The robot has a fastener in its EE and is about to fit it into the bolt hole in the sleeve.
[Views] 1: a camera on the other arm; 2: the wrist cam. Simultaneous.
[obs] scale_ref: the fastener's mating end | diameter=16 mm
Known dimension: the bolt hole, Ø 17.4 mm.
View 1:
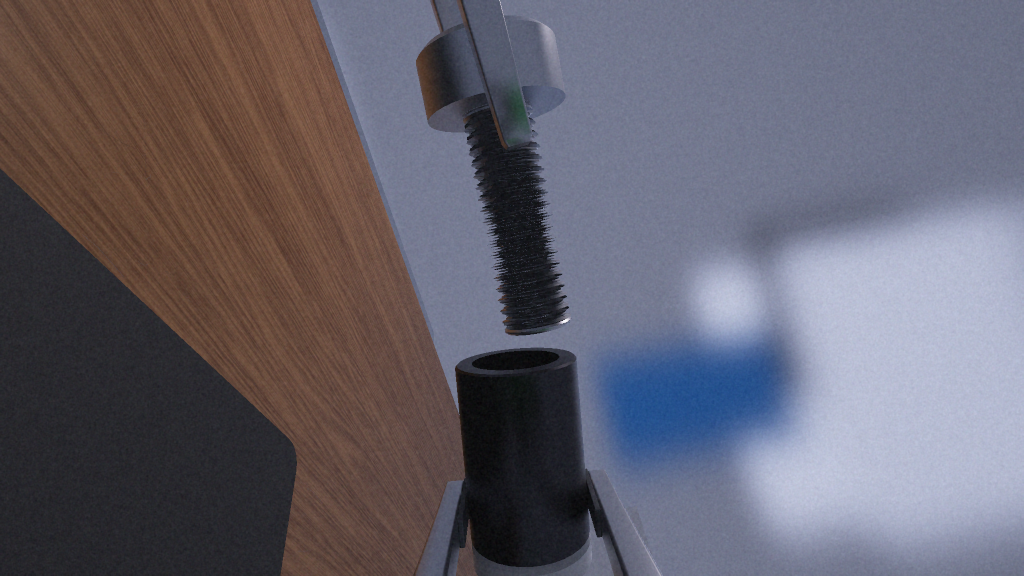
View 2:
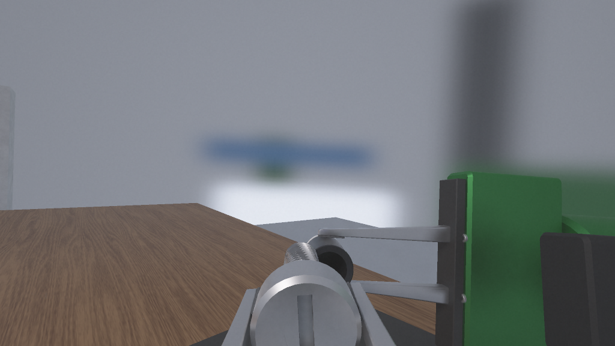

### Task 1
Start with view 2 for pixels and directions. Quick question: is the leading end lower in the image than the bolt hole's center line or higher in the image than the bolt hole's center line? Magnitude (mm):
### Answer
7 mm higher
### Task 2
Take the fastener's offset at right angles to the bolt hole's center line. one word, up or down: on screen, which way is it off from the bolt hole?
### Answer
up
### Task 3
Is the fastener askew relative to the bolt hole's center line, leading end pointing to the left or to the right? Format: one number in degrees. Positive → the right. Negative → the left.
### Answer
-1.4
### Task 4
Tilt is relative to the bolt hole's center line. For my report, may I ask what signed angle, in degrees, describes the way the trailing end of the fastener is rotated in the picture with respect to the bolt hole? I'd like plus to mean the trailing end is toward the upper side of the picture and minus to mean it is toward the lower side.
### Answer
-6.2°
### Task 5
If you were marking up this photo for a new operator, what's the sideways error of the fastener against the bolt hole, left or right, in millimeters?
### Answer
Left, 14 mm
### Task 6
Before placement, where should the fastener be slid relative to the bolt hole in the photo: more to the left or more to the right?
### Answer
It should be slid more to the right.
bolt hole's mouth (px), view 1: (515, 359)
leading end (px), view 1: (538, 327)
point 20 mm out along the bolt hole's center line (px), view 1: (506, 259)
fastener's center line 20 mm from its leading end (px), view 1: (521, 240)
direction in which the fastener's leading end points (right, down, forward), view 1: [0.19, 0.98, 0.09]
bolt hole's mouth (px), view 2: (329, 269)
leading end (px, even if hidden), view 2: (300, 257)
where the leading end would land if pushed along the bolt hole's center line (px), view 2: (300, 255)
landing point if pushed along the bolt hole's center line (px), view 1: (539, 344)
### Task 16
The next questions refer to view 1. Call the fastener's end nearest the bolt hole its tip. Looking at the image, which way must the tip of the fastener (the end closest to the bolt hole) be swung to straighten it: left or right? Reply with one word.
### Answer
left
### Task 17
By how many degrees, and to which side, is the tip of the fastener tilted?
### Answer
6.1° to the right
